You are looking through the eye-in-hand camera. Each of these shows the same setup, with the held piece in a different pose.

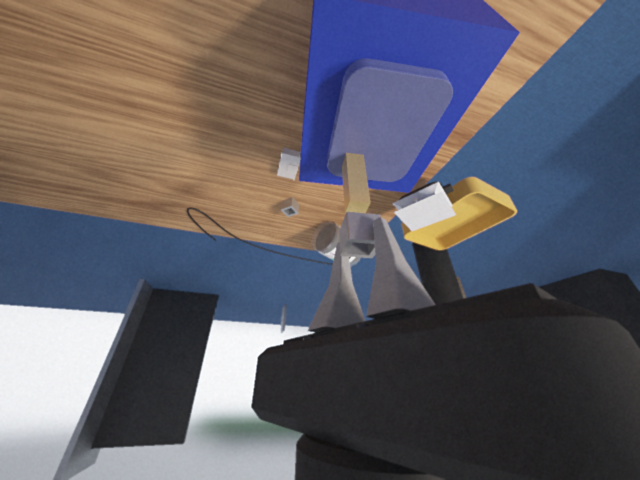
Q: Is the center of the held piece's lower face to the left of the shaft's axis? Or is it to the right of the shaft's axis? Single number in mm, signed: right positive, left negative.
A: -0.1
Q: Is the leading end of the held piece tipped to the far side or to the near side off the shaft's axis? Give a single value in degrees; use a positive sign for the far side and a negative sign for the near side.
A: 0
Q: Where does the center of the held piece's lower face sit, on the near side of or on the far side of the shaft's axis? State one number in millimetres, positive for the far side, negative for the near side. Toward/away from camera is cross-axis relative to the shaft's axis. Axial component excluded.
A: 0.0
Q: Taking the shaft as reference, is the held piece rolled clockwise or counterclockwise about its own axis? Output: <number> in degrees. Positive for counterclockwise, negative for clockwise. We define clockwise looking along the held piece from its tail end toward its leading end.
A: 0
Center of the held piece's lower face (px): [358, 222]
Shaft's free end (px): [357, 208]

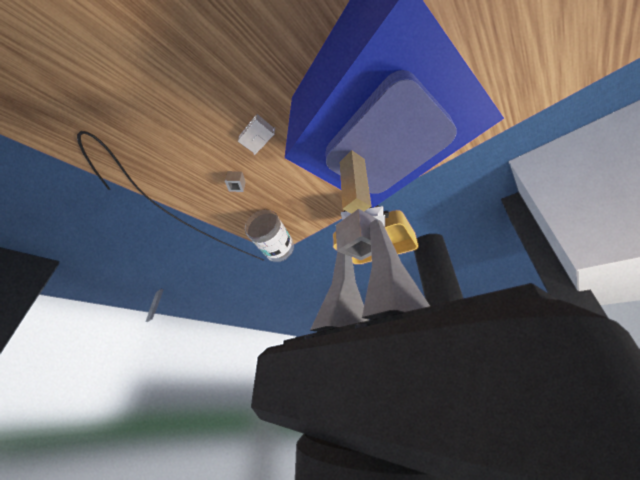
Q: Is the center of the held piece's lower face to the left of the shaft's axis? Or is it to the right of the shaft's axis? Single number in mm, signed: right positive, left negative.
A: 0.0
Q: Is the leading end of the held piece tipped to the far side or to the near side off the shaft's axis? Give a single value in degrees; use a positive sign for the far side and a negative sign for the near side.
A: 0
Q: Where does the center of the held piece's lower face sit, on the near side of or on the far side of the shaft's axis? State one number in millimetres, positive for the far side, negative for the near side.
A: 0.0
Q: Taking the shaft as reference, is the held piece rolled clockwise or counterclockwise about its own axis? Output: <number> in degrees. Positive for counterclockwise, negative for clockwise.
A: 0
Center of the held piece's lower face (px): [358, 223]
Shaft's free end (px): [356, 207]

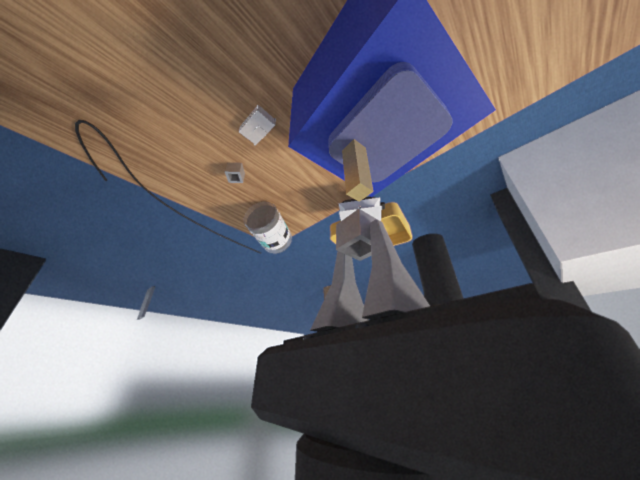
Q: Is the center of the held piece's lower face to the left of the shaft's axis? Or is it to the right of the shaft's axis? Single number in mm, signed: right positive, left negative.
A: -2.9
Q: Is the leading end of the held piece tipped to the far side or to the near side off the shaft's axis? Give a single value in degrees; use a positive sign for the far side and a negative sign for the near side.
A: 4
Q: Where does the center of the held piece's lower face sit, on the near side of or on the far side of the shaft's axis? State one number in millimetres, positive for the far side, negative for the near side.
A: -2.6
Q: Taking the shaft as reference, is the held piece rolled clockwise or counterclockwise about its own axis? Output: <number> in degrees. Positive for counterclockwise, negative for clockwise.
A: 1
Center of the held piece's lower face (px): [358, 223]
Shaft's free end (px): [359, 192]

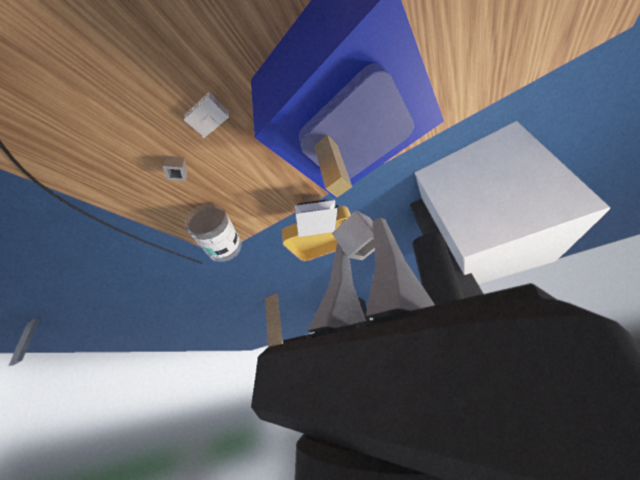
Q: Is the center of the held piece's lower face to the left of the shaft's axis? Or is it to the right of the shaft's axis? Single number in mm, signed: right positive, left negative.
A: 0.1
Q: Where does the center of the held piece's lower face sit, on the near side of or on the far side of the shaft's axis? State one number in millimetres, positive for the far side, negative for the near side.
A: 3.8
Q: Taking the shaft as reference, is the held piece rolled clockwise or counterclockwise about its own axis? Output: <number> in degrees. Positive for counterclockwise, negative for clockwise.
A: 1
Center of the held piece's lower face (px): [351, 225]
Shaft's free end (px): [339, 187]

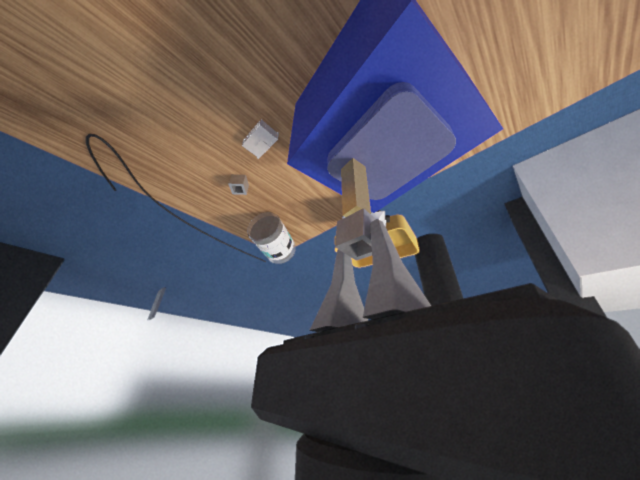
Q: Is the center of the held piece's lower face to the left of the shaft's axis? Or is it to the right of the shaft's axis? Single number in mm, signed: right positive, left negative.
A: 1.3
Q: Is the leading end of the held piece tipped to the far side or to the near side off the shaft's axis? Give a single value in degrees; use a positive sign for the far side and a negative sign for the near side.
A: 2
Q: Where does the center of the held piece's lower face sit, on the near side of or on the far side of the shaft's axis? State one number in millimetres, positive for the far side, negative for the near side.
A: -4.5
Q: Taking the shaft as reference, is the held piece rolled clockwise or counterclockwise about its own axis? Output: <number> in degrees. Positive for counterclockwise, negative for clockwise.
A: -8
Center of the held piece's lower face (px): [359, 223]
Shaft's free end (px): [356, 214]

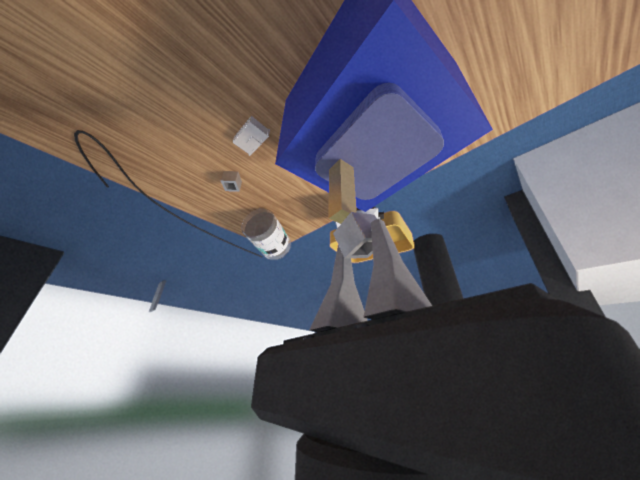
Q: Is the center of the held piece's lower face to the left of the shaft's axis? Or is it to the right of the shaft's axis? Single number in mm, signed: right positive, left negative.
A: 6.6
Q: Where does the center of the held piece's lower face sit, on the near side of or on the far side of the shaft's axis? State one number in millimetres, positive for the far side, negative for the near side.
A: -3.9
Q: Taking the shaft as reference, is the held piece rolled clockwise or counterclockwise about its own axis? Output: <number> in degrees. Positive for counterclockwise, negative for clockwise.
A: 6
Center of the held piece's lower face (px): [353, 224]
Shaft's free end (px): [342, 217]

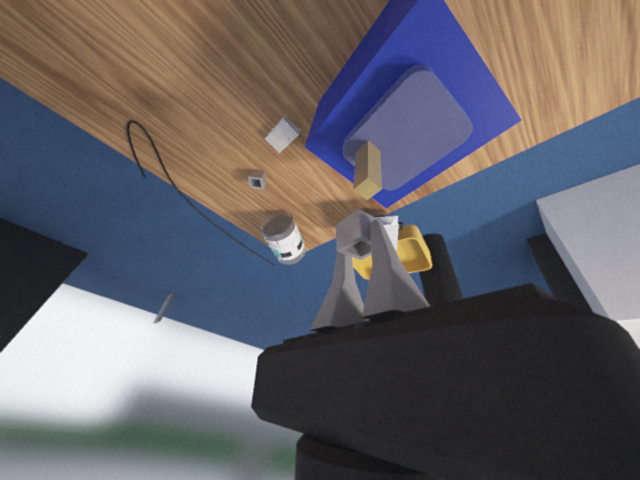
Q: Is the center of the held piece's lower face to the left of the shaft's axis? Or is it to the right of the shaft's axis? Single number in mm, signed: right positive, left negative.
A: -4.9
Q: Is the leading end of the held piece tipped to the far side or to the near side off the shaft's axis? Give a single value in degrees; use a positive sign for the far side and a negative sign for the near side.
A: -7
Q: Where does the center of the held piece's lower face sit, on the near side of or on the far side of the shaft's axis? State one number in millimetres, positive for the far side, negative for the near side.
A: 5.0
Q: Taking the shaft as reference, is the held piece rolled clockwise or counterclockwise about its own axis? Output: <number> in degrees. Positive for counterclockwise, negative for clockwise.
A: 0
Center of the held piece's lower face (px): [358, 223]
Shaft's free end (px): [367, 189]

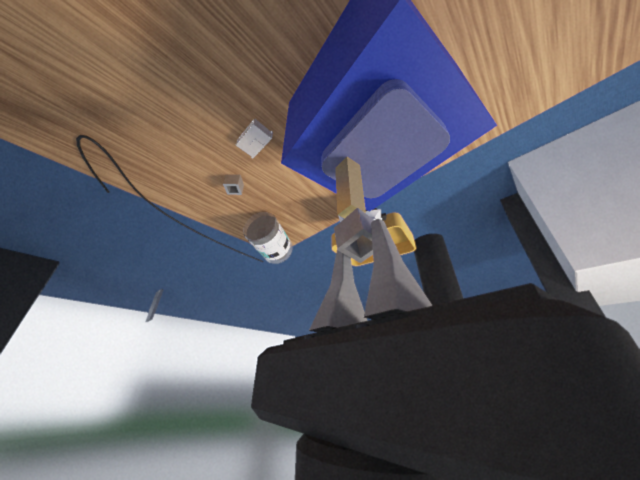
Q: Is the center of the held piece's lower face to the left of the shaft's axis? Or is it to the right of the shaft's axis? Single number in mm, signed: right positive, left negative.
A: 2.3
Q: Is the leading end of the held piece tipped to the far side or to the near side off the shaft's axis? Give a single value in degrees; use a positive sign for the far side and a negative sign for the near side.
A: 13
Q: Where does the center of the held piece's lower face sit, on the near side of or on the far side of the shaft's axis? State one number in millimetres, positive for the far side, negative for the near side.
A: -0.8
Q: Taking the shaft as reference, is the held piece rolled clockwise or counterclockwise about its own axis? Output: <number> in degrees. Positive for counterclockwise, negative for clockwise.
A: -4
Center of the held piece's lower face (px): [356, 225]
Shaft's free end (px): [351, 213]
